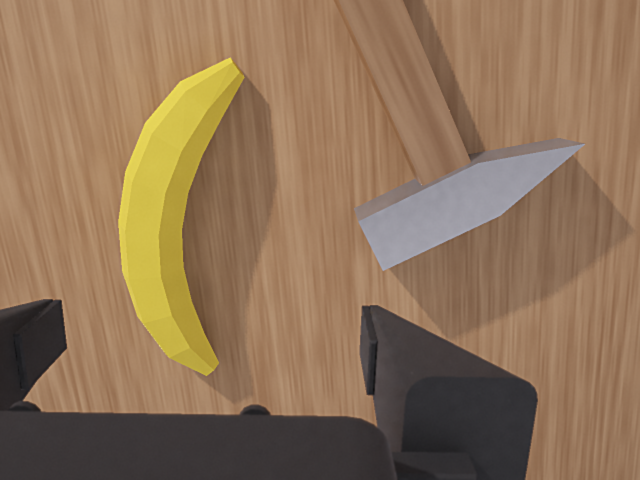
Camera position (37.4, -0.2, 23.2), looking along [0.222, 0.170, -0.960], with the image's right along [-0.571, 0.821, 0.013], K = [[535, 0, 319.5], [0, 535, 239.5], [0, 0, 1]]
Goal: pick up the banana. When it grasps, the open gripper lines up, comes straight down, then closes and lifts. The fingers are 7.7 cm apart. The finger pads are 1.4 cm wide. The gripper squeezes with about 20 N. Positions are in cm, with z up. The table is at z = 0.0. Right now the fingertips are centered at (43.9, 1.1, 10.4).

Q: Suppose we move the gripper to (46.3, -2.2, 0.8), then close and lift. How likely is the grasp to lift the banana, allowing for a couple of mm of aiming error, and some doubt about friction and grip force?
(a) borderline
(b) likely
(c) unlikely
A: b

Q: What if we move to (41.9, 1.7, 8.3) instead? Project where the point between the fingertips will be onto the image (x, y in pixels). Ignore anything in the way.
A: (279, 253)

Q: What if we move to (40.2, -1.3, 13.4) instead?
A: (177, 177)
